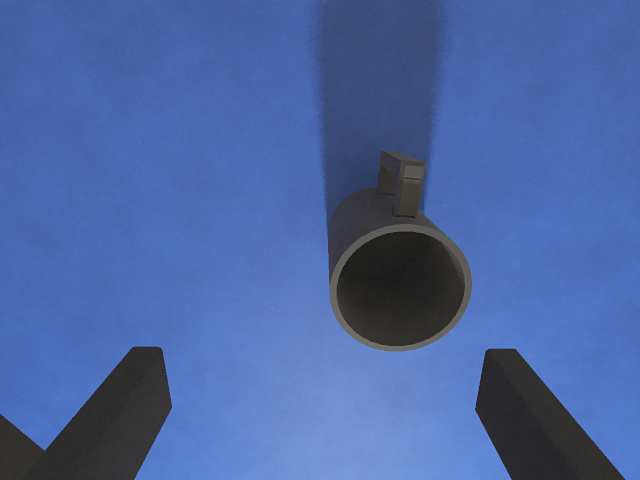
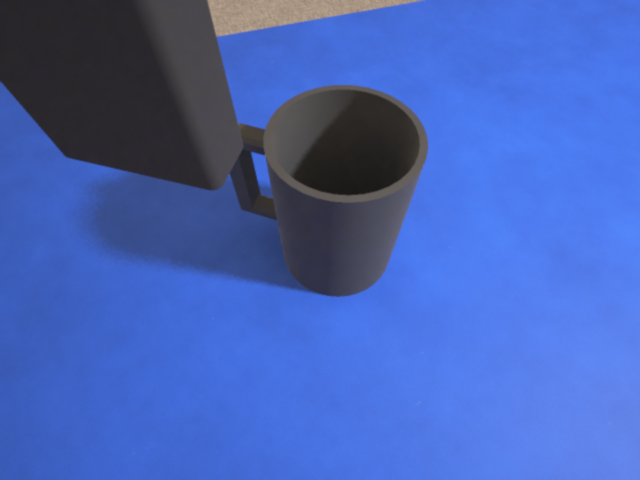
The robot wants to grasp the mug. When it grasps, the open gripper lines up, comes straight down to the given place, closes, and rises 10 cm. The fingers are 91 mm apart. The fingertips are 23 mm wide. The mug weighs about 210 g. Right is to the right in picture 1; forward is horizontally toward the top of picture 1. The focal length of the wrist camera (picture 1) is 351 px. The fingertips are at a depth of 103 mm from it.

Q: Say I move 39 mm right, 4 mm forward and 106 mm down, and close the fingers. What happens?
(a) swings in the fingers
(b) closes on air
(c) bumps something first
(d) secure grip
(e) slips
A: d

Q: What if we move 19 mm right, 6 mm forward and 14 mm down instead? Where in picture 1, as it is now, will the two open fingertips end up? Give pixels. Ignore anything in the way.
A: [240, 335] and [522, 337]

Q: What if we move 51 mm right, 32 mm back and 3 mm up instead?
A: [339, 469] and [631, 472]

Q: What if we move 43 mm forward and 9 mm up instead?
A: [124, 253] and [524, 254]

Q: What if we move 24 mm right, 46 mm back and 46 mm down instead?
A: [277, 391] and [476, 392]
